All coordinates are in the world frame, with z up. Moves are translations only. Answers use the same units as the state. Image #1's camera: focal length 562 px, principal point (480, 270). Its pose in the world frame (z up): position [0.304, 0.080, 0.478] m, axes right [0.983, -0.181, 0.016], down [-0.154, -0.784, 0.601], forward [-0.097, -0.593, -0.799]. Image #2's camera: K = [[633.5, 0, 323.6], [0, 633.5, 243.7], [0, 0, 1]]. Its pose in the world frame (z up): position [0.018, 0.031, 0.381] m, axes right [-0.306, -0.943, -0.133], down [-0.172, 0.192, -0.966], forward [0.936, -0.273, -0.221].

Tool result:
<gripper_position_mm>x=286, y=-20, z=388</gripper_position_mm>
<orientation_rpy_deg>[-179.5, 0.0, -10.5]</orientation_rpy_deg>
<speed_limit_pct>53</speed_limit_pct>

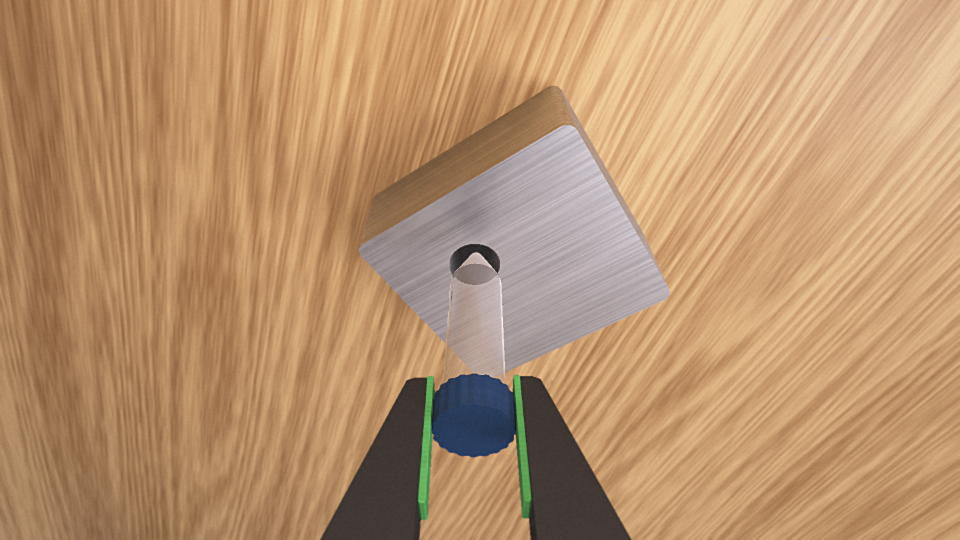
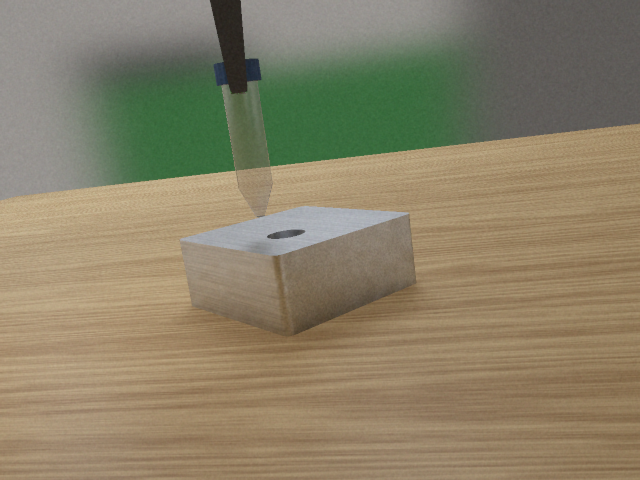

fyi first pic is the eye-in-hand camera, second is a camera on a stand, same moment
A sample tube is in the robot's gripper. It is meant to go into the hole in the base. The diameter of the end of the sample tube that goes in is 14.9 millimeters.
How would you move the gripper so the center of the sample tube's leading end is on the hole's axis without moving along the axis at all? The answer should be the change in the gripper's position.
x=-2, y=-10, z=0
